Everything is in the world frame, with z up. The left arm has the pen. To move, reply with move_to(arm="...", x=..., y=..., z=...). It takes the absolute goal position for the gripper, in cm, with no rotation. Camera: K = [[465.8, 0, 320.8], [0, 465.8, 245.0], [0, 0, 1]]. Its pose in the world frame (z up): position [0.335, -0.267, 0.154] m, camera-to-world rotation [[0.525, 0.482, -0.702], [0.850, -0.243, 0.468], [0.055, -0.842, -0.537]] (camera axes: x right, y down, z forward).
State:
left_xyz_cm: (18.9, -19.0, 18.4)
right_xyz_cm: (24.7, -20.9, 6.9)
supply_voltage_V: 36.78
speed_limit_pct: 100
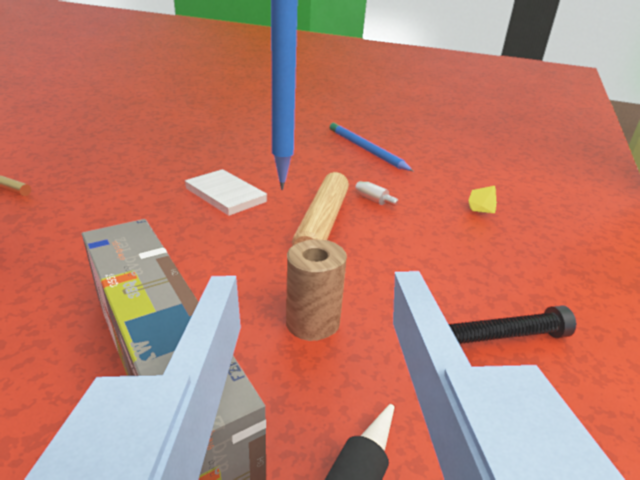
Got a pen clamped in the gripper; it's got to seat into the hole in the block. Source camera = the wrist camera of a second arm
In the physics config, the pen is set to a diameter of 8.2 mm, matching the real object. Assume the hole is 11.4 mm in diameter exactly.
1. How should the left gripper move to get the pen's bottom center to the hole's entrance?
move_to(arm="left", x=19.1, y=-17.4, z=15.1)

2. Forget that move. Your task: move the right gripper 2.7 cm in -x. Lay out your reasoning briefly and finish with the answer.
Now at (24.7, -20.9, 6.9)
Move by (-2.7, 0.0, 0.0)
x: 24.7 - 2.7 = 22.0
y: -20.9 + 0.0 = -20.9
z: 6.9 + 0.0 = 6.9
Final answer: move_to(arm="right", x=22.0, y=-20.9, z=6.9)

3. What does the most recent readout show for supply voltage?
36.78 V
